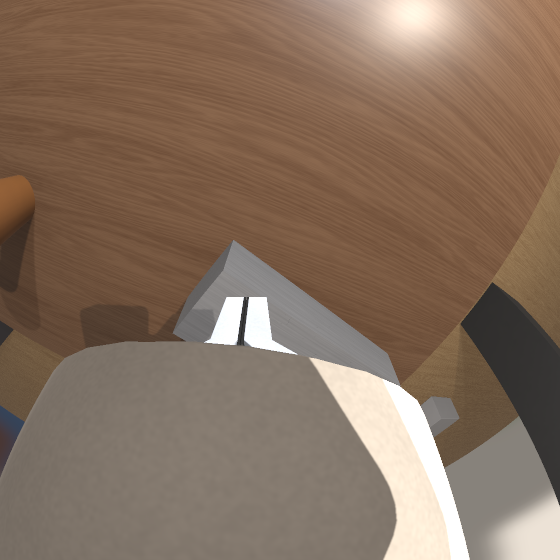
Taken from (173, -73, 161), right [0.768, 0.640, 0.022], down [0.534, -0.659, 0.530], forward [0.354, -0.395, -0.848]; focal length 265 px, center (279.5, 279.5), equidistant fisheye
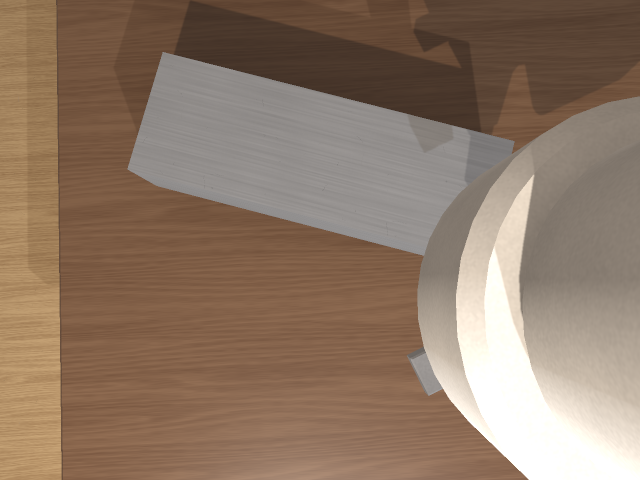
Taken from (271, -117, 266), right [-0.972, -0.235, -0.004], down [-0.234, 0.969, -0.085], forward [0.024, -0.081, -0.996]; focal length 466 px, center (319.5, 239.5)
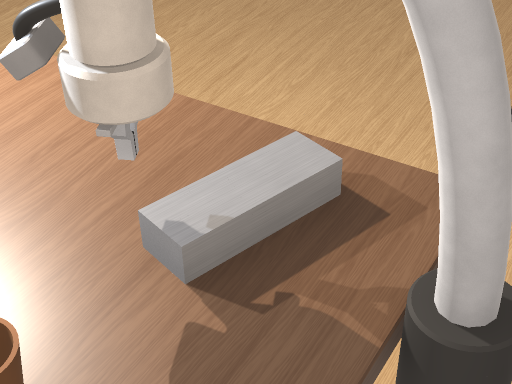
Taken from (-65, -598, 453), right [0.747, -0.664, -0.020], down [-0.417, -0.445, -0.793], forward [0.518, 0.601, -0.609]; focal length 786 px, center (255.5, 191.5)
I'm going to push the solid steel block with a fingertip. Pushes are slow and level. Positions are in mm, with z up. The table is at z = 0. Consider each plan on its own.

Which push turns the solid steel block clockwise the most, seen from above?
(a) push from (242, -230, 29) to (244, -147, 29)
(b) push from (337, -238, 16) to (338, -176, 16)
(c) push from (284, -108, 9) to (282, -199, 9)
(a)
